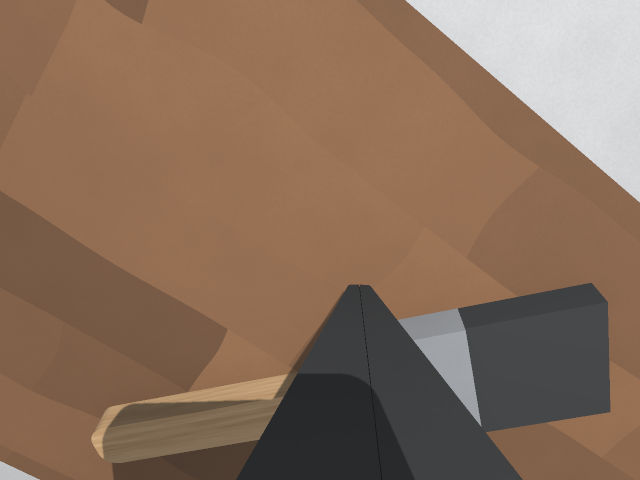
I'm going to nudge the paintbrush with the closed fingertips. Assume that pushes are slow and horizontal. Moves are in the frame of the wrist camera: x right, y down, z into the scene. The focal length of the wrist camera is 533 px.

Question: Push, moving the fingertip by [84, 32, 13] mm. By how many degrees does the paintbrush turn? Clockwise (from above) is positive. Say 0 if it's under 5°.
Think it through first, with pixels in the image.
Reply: The push goes from [358, 290] to [590, 375].
In the image, it goes mostly right.
The center of mass is at [390, 386]. Projected to the push's height, it's at [389, 382].
The push's line passes above the center of mass.
Pushing right, above the center of mass, turns it clockwise.
Answer: 18

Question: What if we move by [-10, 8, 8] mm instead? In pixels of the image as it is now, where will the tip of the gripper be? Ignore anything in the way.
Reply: [327, 312]
